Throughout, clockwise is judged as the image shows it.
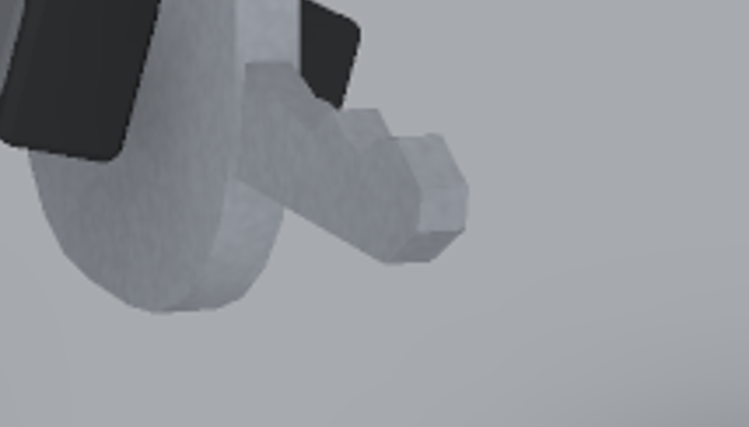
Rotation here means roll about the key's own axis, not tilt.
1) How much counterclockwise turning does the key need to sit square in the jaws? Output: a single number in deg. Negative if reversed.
-12
